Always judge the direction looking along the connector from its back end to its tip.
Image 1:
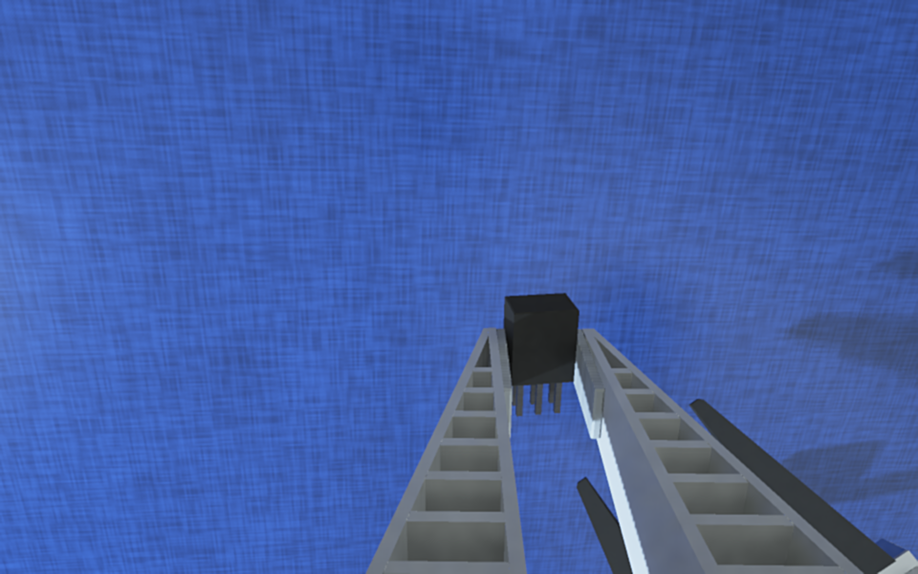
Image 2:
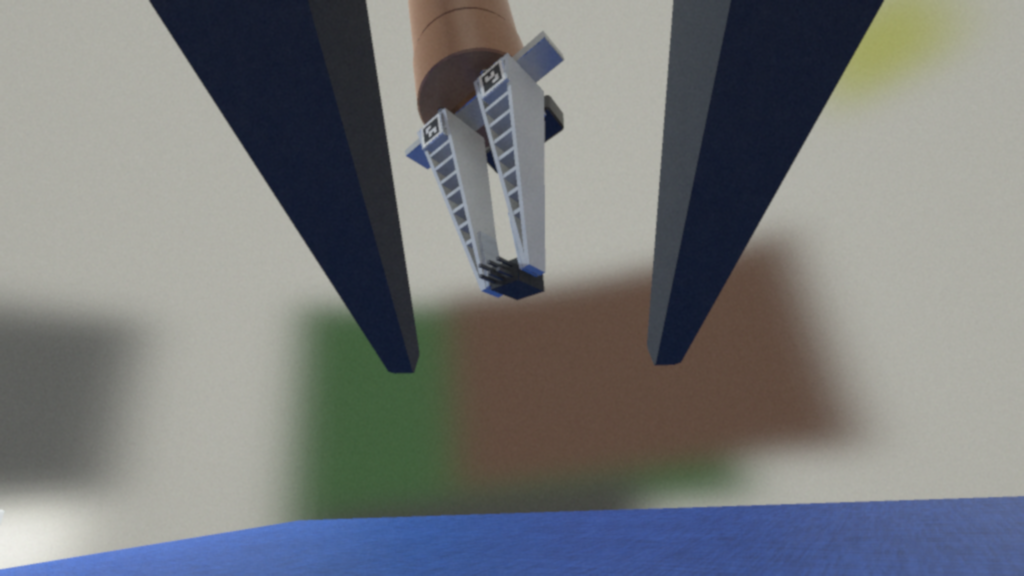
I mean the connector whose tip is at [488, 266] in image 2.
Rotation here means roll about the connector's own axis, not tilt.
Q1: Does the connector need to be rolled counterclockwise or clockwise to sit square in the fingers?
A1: Clockwise
